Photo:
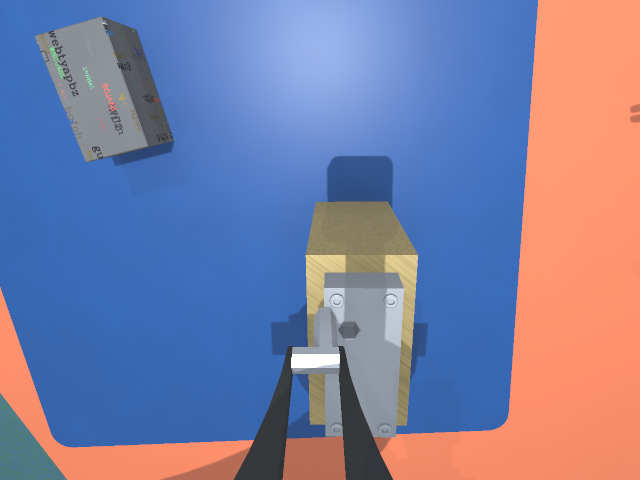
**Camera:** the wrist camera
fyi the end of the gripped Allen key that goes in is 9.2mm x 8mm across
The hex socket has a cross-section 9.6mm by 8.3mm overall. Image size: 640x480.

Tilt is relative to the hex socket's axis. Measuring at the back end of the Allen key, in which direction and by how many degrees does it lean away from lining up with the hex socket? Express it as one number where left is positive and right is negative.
-2°

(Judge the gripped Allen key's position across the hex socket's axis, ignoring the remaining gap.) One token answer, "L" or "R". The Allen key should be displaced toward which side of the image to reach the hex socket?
R

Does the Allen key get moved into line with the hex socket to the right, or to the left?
right

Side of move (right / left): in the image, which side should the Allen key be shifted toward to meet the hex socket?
Right

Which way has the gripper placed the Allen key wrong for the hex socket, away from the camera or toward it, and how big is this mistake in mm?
Toward the camera, 8.2 mm.

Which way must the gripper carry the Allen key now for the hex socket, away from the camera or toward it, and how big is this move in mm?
Away from the camera, 8.2 mm.
